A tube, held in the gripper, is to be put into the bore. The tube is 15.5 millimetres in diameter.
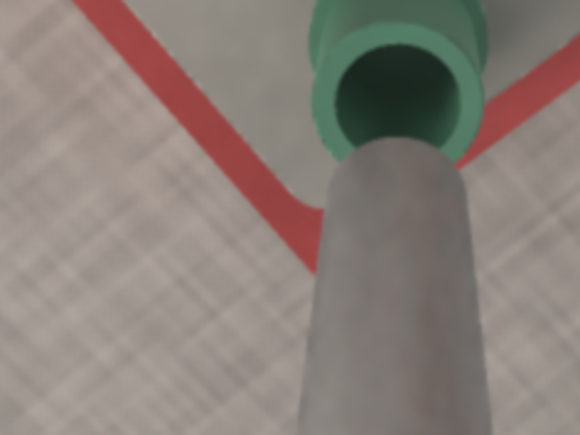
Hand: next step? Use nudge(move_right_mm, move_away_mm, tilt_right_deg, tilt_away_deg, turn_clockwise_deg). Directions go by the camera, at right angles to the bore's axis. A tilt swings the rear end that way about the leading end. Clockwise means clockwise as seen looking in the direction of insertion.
nudge(0.1, 0.0, 0, 0, 0)
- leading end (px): [396, 204]
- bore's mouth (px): [398, 104]
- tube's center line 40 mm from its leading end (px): [394, 389]
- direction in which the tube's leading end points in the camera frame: [-0.04, -0.26, 0.96]
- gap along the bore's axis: 33.8 mm
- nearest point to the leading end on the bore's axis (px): [397, 204]
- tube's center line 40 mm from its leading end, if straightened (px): [394, 389]
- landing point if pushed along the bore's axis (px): [397, 104]
